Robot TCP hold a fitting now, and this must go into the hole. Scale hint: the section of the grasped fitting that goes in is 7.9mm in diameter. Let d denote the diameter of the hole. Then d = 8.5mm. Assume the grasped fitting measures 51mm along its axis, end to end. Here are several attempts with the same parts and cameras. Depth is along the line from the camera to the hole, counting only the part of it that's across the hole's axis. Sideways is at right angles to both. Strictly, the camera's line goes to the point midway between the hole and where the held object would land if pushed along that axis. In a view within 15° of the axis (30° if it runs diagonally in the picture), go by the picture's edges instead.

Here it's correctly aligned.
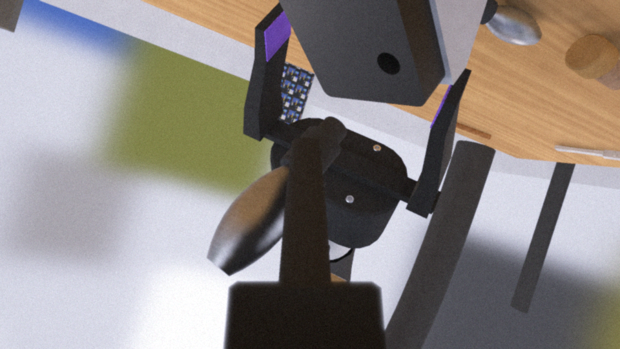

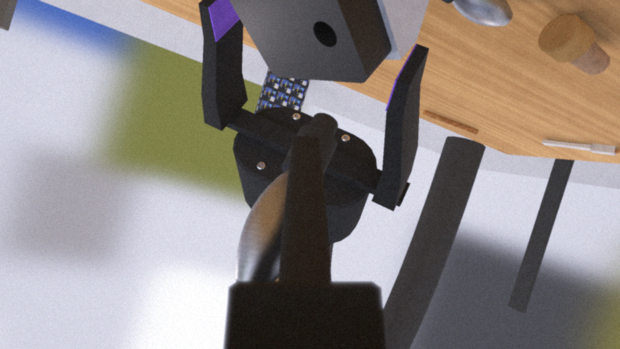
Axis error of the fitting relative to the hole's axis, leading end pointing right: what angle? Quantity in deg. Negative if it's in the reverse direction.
-13
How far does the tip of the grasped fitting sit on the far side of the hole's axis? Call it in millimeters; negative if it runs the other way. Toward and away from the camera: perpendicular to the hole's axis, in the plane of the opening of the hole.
5.7
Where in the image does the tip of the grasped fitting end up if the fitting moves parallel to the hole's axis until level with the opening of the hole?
(357, 84)
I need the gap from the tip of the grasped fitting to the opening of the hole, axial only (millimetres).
17.3 mm

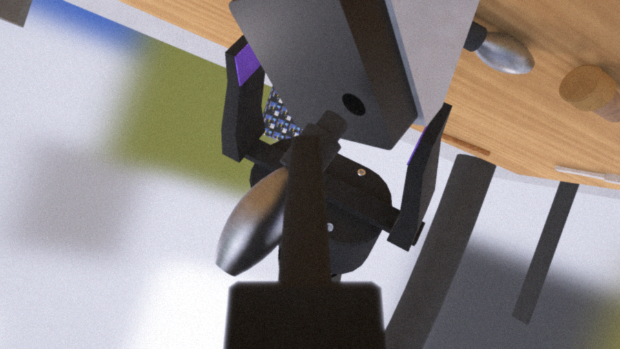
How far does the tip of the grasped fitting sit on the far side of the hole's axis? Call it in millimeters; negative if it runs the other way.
-2.6
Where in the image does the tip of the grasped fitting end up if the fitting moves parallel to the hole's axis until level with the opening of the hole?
(355, 99)
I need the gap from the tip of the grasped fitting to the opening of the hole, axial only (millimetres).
8.6 mm

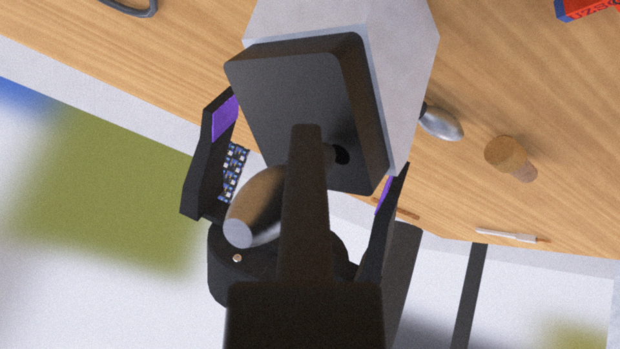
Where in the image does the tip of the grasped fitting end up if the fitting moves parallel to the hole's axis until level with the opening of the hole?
(329, 147)
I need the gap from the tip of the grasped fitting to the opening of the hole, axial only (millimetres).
3.3 mm

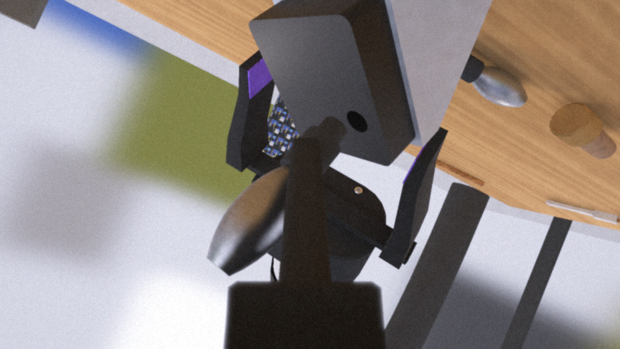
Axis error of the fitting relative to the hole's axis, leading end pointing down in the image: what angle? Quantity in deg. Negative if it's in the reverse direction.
-6
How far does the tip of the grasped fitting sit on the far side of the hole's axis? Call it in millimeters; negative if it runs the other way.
-6.4
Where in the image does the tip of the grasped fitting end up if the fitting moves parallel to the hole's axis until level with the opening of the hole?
(358, 105)
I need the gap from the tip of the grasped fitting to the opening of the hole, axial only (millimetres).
10.6 mm
